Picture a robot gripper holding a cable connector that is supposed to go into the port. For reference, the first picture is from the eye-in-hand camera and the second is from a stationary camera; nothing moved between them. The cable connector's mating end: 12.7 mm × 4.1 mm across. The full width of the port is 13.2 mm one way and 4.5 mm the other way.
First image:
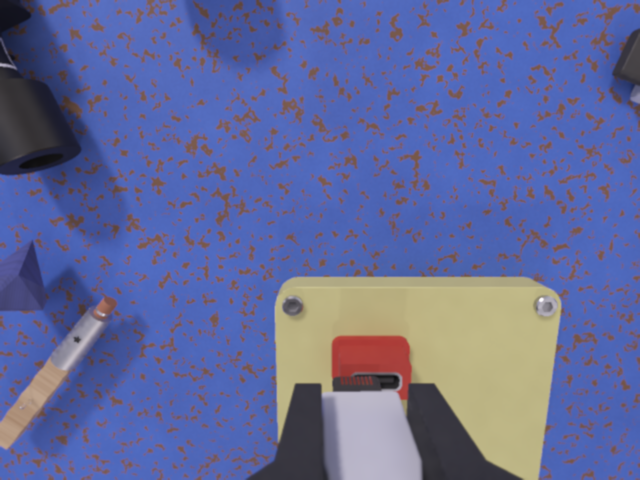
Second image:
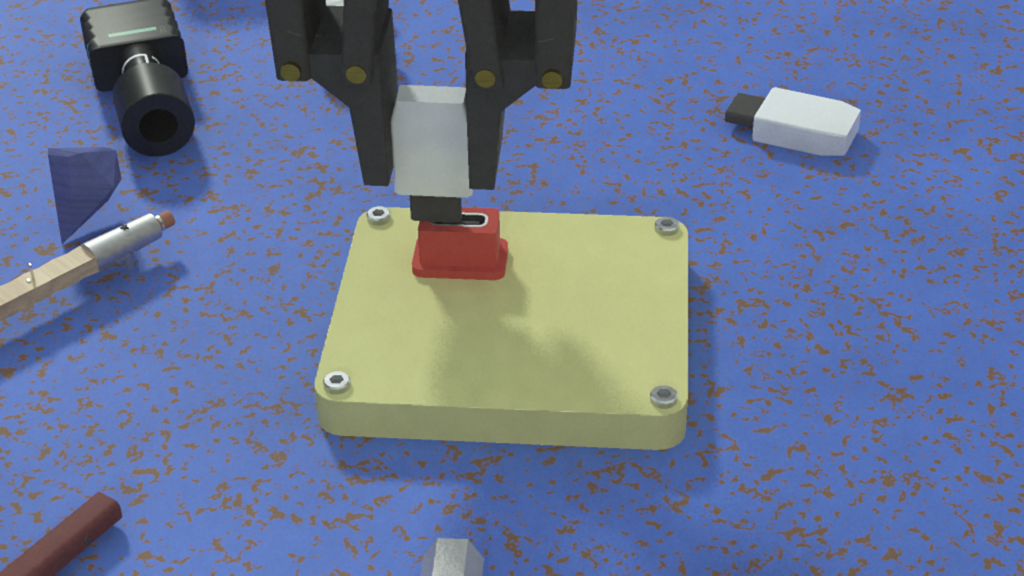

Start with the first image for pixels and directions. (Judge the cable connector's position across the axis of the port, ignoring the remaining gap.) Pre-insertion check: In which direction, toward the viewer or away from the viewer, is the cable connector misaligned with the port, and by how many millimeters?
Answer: Toward the viewer, 1 mm

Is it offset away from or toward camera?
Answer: Toward

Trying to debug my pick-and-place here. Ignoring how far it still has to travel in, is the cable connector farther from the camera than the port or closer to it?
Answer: Closer

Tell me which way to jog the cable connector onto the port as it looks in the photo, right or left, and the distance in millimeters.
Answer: Right, 5 millimeters

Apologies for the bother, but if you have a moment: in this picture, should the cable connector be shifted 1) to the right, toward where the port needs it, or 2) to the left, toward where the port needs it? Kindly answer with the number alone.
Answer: 1

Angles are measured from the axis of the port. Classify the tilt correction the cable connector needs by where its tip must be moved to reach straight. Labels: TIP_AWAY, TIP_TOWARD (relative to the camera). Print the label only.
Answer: TIP_AWAY

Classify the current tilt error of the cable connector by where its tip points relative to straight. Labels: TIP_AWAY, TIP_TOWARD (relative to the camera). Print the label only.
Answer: TIP_TOWARD
